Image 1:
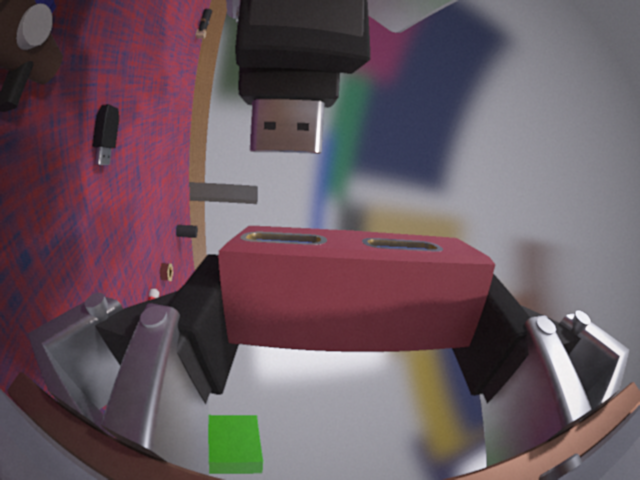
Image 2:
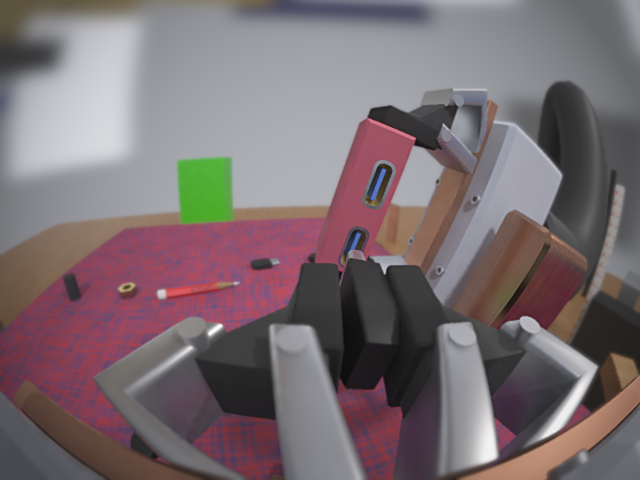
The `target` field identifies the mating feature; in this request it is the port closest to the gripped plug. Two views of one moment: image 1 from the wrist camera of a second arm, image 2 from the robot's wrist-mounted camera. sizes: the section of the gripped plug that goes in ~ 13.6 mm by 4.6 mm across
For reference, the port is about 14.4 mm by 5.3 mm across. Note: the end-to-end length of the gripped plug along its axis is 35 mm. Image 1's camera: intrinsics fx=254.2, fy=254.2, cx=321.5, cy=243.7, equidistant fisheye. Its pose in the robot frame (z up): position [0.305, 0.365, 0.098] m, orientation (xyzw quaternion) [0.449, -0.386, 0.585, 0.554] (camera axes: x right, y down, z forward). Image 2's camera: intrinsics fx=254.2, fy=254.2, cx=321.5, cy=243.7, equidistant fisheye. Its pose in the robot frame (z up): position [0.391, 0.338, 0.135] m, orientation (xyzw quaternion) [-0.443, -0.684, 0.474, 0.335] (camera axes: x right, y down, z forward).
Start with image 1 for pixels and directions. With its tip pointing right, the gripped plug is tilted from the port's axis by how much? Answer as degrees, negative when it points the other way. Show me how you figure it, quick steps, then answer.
Tip at x=285, y=152
10 mm back along its center line: x=288, y=101
If it were straight, that would be at x=288, y=102
The difference has a component of 0.2 px left
At about 5.26 px/mm, that's 0.2 / 5.26 = 0.0 mm
Its tail end leans asin(0.0 / 10) = 0° that way
So: 0

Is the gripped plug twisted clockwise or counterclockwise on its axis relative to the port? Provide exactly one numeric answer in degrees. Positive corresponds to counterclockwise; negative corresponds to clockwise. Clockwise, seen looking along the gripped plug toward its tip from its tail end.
6

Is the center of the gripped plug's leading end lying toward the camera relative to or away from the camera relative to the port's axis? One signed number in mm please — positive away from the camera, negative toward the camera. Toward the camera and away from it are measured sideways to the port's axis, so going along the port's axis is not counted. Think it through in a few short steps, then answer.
Image 1: tip at x=285, y=152, port at x=283, y=237
Image 2: tip at x=350, y=270, port at x=353, y=248
Let g be the gap along the axis, d the offset away from image 1's camera, and s the offset to the right in image 1
s ≈ -0.1 mm
In image 1 it looks 16.2 mm out along the axis: 0.97 g + 0.26 d = 16.2
In image 2 it looks -2.1 mm across the axis (right is positive): -0.91 d + 0.41 s = -2.1
Solving: g = 16.1 mm, d = 2.3 mm
So: 2.3

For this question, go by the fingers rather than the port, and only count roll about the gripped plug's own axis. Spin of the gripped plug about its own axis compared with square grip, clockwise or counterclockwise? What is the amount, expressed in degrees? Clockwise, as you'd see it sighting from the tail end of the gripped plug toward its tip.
clockwise, 10°
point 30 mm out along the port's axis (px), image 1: x=291, y=80
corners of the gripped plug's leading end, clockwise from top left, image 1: x=247, y=151, x=322, y=153, x=320, y=154, x=251, y=152
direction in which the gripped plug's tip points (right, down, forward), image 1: [-0.06, 0.95, 0.31]
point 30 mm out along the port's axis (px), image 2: x=364, y=299
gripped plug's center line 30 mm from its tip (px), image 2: x=366, y=348
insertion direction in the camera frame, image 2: [0.02, -0.39, 0.92]
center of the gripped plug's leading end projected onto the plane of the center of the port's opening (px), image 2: x=346, y=247
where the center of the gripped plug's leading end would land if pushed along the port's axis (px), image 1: x=282, y=234
